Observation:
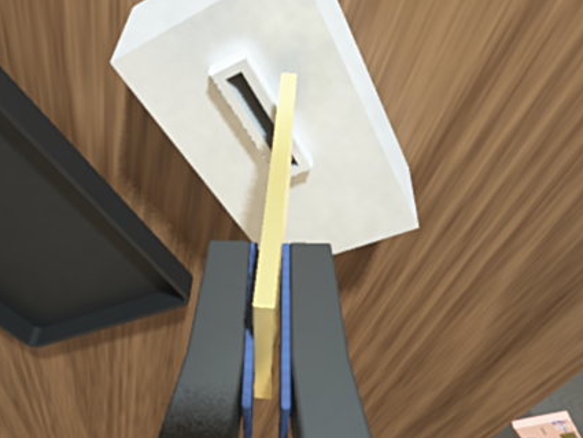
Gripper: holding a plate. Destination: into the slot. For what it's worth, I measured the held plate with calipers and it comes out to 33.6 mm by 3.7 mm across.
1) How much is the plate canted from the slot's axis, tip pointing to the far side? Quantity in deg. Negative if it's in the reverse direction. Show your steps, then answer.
If it were straight, the plate would be seen about 35° from end-on
It's seen about 35° from end-on
Its rear end leans 35 - 35 = 0°
=> 0
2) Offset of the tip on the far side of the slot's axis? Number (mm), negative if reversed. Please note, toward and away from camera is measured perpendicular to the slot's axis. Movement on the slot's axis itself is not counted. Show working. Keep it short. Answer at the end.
Tip at (286, 129), slot at (264, 125)
Gap along the axis ≈ 4.7 mm
Pushed straight in, it lands at (286, 119)
Its miss has a component of 7.0 px to the near side
Scale that way ≈ 2.99 px/mm
Offset = 7.0 / 2.99 = 2.3 mm
=> -2.3
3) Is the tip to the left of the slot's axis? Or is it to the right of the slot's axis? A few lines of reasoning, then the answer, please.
Tip at (286, 129), slot at (264, 125)
Gap along the axis ≈ 4.7 mm
Pushed straight in, it lands at (286, 119)
Its miss has a component of 21.9 px right
Scale that way ≈ 3.47 px/mm
Offset = 21.9 / 3.47 = 6.3 mm
=> Right
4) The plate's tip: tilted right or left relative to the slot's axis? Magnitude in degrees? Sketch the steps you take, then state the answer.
Tip at (286, 129)
50 mm back along its center line: (272, 261)
If it were straight, that would be at (281, 263)
The difference has a component of 8.4 px left
At about 4.44 px/mm, that's 8.4 / 4.44 = 1.9 mm
Its rear end leans asin(1.9 / 50) = 2° that way, so its tip points right
=> Right, 2°
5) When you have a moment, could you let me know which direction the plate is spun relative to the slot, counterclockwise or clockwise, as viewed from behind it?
Clockwise
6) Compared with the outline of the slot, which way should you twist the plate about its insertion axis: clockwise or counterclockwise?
Twist it counterclockwise.
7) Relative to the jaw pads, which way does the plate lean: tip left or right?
Right
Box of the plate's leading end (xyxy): [278, 73, 296, 176]
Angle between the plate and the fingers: 4°
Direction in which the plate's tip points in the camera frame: [0.09, -0.78, 0.62]
